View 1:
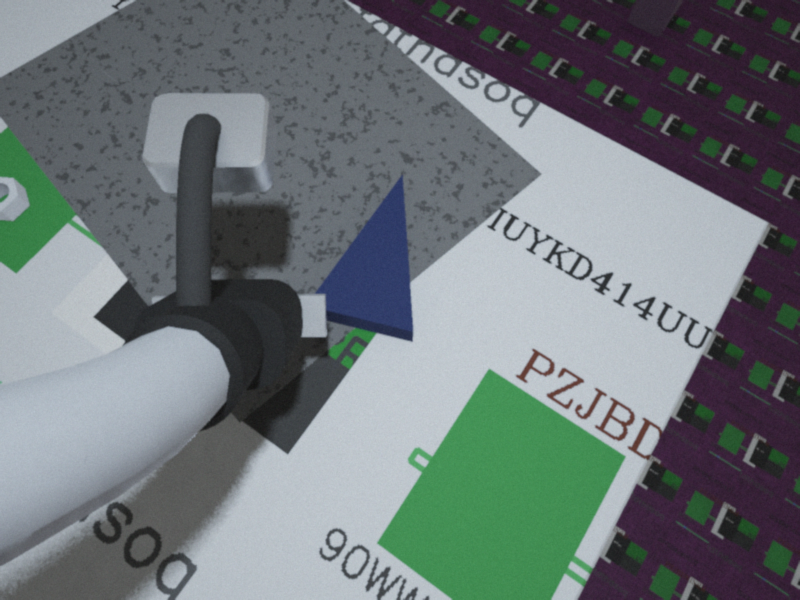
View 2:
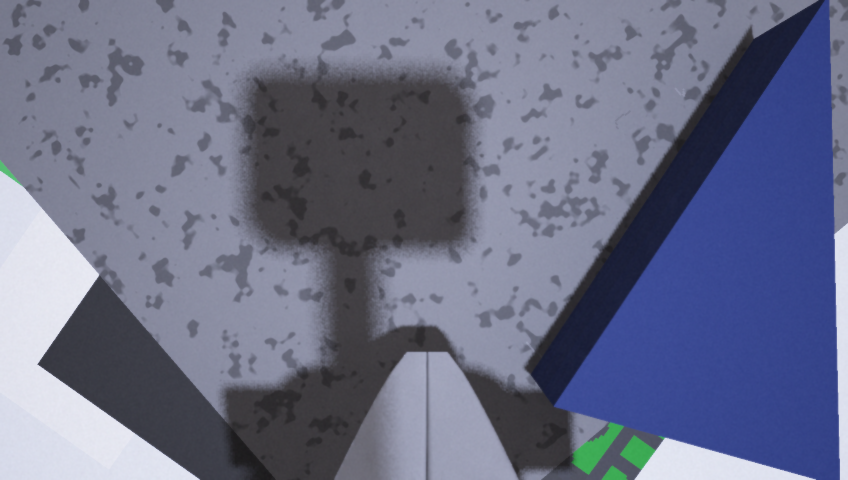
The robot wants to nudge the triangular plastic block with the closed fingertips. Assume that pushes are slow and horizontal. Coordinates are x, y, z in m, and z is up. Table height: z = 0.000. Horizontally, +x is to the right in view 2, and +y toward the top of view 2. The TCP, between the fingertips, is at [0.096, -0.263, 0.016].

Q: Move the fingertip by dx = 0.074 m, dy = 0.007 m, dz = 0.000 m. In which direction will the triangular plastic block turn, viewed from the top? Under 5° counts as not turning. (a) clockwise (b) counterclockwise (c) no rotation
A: b

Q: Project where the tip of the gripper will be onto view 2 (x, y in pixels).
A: [734, 333]

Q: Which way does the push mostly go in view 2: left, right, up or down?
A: right

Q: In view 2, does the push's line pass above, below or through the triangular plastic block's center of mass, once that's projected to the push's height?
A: Below it
